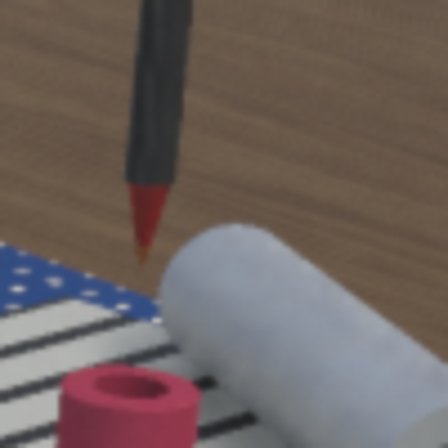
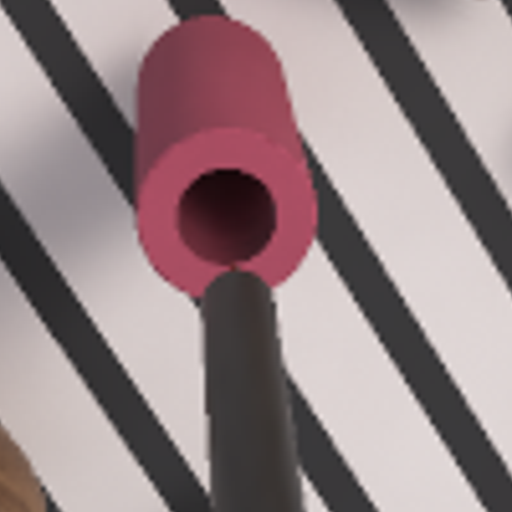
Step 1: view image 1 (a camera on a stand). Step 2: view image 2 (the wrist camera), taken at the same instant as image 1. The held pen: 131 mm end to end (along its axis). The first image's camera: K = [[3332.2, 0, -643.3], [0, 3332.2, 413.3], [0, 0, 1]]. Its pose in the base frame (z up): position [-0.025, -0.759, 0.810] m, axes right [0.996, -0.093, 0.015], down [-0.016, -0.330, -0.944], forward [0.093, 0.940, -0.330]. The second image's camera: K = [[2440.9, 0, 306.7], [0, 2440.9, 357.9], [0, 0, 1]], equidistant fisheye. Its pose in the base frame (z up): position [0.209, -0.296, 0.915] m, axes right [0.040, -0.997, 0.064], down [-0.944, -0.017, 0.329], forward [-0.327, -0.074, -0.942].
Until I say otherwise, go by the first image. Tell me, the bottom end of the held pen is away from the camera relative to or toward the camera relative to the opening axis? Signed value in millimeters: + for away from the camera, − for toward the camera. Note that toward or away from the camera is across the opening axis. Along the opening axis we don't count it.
-0.2
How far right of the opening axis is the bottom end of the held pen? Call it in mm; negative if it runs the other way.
-0.1
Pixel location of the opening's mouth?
[130, 386]
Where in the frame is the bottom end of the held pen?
[141, 265]
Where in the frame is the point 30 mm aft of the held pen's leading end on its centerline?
[161, 64]
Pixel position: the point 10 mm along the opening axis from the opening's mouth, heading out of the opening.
[136, 322]
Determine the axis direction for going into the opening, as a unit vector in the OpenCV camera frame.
[-0.02, 0.94, 0.33]
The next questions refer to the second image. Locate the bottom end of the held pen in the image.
[233, 267]
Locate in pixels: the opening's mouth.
[226, 217]
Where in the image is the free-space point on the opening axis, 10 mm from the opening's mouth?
[229, 242]
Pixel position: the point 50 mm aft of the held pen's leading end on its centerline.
[251, 440]
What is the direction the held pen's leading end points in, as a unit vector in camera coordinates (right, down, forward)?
[-0.06, -0.33, 0.94]
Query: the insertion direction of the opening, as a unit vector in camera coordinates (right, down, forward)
[-0.06, -0.33, 0.94]
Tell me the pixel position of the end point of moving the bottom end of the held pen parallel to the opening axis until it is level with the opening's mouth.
[227, 218]
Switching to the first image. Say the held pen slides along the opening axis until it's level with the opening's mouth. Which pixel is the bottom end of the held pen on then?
[129, 386]
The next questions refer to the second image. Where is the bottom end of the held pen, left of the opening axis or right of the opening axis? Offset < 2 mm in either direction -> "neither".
neither
